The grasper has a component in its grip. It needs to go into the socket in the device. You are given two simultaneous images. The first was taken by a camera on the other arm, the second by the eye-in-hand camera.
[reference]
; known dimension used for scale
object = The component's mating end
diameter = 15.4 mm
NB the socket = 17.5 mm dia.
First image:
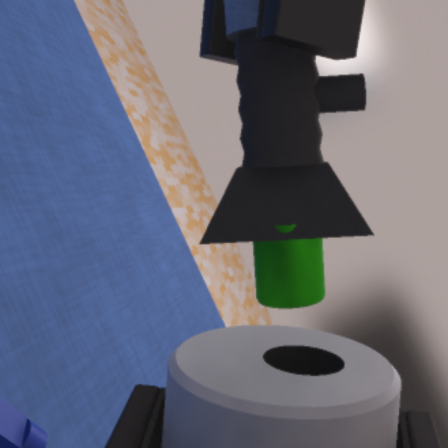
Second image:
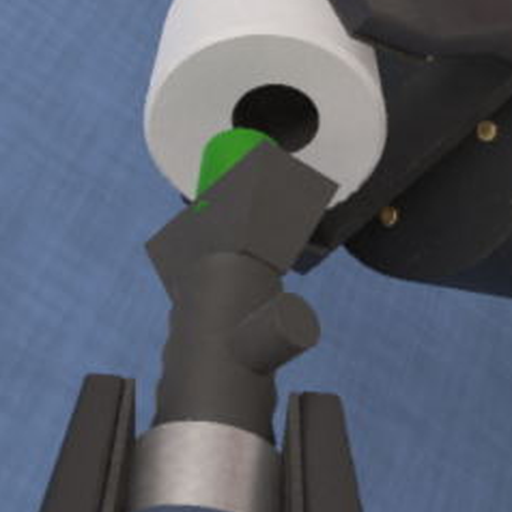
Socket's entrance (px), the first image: [303, 359]
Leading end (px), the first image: [290, 298]
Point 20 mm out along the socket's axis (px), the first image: [311, 266]
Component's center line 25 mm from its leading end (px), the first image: [284, 186]
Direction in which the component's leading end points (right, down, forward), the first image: [0.06, 1.00, 0.05]
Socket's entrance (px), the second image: [275, 120]
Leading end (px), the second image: [243, 156]
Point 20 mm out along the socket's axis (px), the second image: [274, 185]
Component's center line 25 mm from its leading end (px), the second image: [231, 264]
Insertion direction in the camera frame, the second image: [0.08, -0.50, 0.86]
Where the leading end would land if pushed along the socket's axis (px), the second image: [245, 121]
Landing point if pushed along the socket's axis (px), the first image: [286, 350]

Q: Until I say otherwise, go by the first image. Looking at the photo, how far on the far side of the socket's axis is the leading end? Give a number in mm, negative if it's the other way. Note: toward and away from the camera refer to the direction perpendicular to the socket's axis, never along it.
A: +4.5

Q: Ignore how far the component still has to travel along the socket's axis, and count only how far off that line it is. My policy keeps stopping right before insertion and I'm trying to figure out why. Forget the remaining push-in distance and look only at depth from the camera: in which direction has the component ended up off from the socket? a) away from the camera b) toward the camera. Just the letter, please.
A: a

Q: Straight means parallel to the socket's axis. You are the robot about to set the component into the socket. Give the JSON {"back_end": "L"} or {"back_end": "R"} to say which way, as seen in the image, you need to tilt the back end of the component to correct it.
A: {"back_end": "R"}

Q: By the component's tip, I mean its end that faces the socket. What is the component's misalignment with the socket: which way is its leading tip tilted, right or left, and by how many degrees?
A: Right, 7.9 degrees

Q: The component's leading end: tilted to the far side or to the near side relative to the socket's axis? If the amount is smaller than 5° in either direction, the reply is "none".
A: none

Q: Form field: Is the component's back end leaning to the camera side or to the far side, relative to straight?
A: The back end leans 2.9° to the camera side.
